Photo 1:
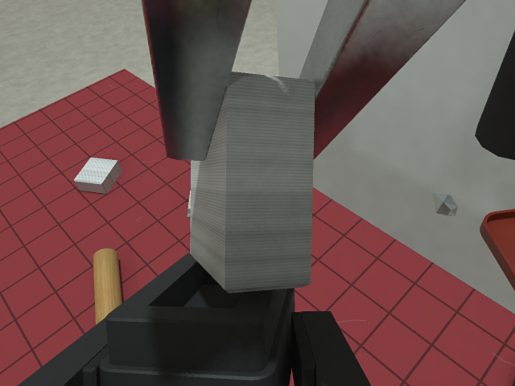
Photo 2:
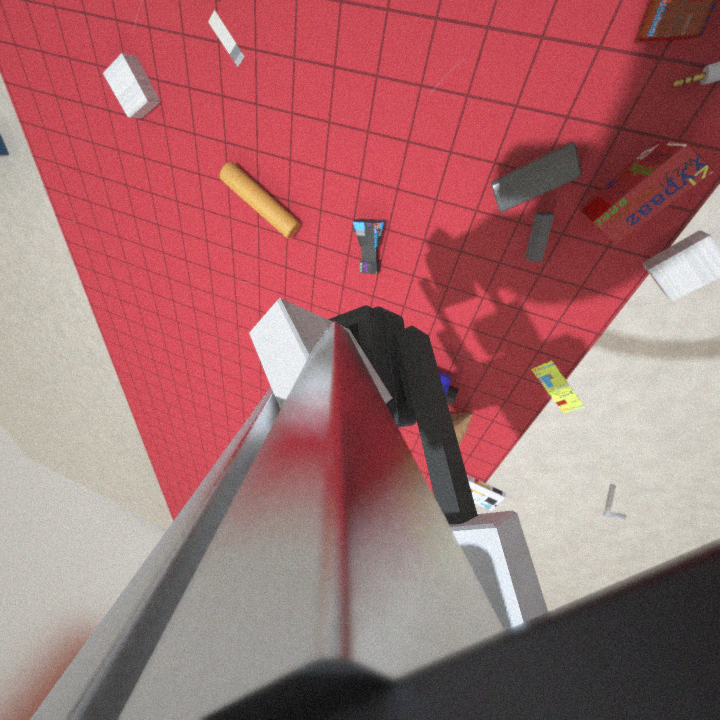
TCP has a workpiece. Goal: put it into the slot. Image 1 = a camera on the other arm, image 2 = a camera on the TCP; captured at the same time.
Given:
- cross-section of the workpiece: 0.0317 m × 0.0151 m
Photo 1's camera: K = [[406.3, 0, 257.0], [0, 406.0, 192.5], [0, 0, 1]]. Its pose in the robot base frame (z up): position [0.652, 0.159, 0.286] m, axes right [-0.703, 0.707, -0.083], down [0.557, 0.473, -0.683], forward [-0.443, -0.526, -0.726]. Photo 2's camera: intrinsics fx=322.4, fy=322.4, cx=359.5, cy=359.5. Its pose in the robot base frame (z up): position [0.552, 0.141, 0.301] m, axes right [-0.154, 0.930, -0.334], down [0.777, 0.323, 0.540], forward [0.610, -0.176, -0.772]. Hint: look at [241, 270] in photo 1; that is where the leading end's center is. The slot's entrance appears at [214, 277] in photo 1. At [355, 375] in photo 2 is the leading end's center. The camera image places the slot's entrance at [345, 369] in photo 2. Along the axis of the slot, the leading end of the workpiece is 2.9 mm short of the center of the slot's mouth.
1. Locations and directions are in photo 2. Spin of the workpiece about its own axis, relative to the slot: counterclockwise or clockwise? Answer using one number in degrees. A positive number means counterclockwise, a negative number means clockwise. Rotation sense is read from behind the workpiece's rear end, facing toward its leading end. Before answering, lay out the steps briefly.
Across its leading end, its midline runs from [343, 386] to [369, 363]
Matched to the slot, that would run from [340, 378] to [371, 371]
So it's rolled about 29° counterclockwise
Answer: +29

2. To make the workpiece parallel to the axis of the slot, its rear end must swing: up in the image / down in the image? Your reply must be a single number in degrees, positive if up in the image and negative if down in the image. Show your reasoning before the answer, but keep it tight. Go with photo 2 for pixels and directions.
Leading end at [355, 375]
30 mm back along its center line: [294, 359]
If it were straight, that would be at [291, 367]
The difference has a component of 9.2 px up in the image
At about 3.57 px/mm, that's 9.2 / 3.57 = 2.6 mm
Its rear end leans asin(2.6 / 30) = 5° that way, so its leading end points down in the image
Answer: -5

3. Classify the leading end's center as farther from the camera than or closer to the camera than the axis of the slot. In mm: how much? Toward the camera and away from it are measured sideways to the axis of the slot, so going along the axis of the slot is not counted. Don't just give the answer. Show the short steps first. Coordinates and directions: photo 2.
Photo 2: leading end at [355, 375], slot at [345, 369]
Photo 1: leading end at [241, 270], slot at [214, 277]
Let g be the gap along the axis, d the offset away from photo 2's camera, and s the offset downward in photo 2
s ≈ 1.7 mm
In photo 2 it looks -3.9 mm out along the axis: 0.63 g + 0.78 d - 0.01 s = -3.9
In photo 1 it looks 1.1 mm out along the axis: 0.95 g + 0.16 d - 0.25 s = 1.1
Solving: g = 2.8 mm, d = -7.3 mm
Answer: 7.3 mm closer
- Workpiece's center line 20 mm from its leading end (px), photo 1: [242, 170]
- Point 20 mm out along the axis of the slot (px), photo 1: [210, 184]
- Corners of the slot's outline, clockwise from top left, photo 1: [147, 305], [201, 257], [263, 257], [234, 308]
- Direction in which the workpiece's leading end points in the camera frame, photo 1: [-0.02, 1.00, 0.04]
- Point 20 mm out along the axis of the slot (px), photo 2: [307, 364]
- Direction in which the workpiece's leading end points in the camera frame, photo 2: [0.56, 0.19, 0.80]
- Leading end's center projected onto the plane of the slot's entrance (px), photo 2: [360, 375]
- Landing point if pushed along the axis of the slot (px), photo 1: [241, 284]

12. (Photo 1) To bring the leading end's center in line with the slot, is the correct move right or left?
Left

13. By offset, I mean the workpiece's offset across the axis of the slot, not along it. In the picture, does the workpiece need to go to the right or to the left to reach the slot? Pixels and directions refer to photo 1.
It needs to go to the left.

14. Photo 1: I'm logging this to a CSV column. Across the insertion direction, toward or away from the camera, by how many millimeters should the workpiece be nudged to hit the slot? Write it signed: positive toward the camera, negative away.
-5.3

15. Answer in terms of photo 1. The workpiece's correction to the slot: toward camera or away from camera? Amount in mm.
Away from camera, 5.3 mm.
